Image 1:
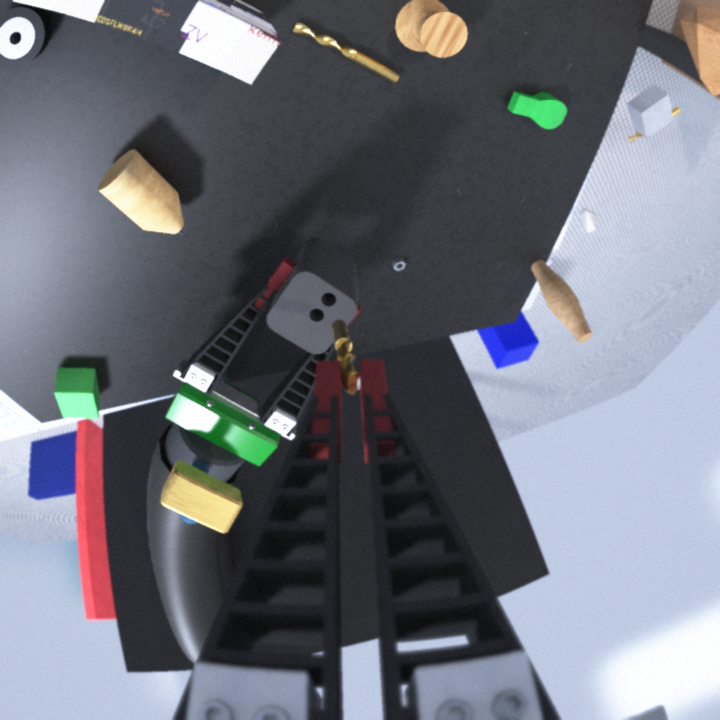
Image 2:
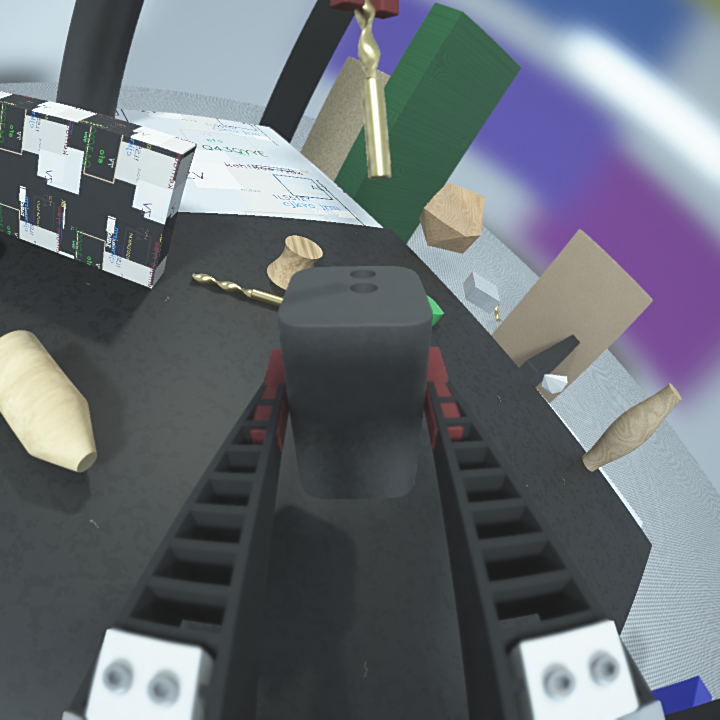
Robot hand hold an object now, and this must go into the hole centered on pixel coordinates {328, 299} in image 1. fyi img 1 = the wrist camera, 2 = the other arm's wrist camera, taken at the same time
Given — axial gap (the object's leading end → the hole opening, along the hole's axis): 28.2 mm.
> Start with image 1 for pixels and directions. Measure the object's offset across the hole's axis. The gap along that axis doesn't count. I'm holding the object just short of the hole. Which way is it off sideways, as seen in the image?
Right.
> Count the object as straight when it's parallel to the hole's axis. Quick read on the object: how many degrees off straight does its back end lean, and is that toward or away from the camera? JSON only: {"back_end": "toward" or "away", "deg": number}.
{"back_end": "toward", "deg": 14.3}
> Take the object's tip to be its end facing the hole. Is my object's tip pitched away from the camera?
Yes.
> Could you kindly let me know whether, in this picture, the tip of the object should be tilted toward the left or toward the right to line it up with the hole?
The tip should be tilted toward the right.
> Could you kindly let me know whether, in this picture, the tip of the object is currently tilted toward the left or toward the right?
The tip is tilted toward the left.
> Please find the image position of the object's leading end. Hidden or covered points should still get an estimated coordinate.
[339, 326]
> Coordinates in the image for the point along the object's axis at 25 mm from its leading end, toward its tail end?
[342, 342]
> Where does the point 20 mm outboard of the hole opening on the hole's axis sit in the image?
[326, 317]
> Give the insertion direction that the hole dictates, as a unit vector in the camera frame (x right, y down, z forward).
[-0.01, -0.55, 0.84]
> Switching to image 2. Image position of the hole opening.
[362, 273]
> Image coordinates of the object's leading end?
[380, 178]
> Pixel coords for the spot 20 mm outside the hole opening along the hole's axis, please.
[362, 208]
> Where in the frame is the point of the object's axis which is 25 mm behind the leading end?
[373, 98]
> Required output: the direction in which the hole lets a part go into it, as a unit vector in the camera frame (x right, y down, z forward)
[0.01, 0.84, 0.54]
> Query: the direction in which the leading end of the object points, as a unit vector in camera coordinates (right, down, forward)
[0.08, 0.95, 0.31]
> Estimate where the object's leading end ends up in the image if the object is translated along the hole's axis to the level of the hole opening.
[379, 269]
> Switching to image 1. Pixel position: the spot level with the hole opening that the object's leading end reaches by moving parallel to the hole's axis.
[340, 299]
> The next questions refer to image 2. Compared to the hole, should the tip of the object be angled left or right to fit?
Left.
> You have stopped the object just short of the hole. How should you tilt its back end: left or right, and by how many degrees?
Right, 4.3°
